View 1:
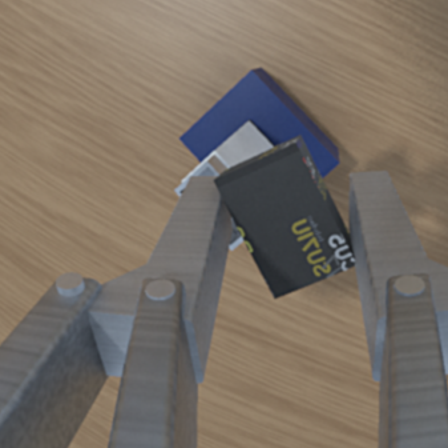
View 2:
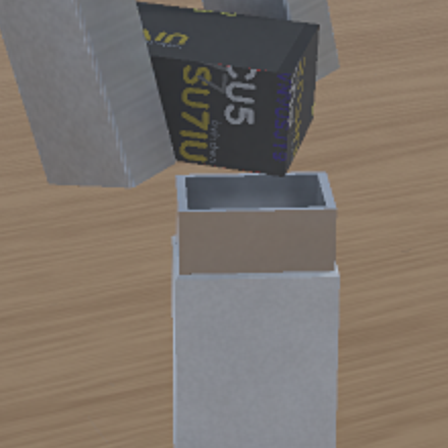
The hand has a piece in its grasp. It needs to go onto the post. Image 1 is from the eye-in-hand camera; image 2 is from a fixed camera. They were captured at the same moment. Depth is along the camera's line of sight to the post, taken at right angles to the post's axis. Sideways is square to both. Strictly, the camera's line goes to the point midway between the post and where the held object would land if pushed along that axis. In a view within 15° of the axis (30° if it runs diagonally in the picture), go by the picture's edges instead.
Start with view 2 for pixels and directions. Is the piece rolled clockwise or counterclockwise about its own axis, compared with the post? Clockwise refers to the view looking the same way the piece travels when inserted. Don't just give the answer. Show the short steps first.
Across its leading end, its midline runs from (88, 118) to (299, 148)
Matched to the post, that would run from (82, 130) to (300, 135)
So it's rolled about 17° clockwise
Answer: Clockwise
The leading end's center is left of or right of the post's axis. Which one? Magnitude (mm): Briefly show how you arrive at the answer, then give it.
Leading end at (192, 133), post at (254, 191)
Gap along the axis ≈ 17.6 mm
Pushed straight on, it lands at (192, 252)
Its miss has a component of 61.5 px left
Scale that way ≈ 7.06 px/mm
Offset = 61.5 / 7.06 = 8.7 mm
Answer: Left, 8.7 mm
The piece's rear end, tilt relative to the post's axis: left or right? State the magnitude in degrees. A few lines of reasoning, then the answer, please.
Leading end at (192, 133)
10 mm back along its center line: (195, 63)
If it were straight, that would be at (191, 62)
The difference has a component of 3.4 px right
At about 7.61 px/mm, that's 3.4 / 7.61 = 0.4 mm
Its rear end leans asin(0.4 / 10) = 2° that way, so its leading end points left
Answer: Right, 2 degrees
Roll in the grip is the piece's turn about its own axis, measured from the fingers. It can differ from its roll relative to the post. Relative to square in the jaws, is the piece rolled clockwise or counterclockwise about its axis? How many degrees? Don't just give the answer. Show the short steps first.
Across its leading end, its midline runs from (88, 118) to (299, 148)
Square in the fingers, that would run from (110, 103) to (280, 165)
So it's rolled about 24° counterclockwise
Answer: Counterclockwise, 24 degrees
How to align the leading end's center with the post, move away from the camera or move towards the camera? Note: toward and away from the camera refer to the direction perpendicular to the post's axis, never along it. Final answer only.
Away
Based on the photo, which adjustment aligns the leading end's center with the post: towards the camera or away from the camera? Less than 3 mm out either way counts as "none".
Away
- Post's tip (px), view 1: (219, 206)
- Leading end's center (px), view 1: (291, 207)
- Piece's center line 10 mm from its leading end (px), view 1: (286, 219)
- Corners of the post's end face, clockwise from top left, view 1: (174, 190), (206, 160), (265, 222), (231, 250)
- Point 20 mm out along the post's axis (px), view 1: (202, 230)
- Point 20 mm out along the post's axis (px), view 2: (255, 64)
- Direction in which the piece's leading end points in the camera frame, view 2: [-0.04, 0.95, 0.30]
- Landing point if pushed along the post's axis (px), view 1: (295, 188)
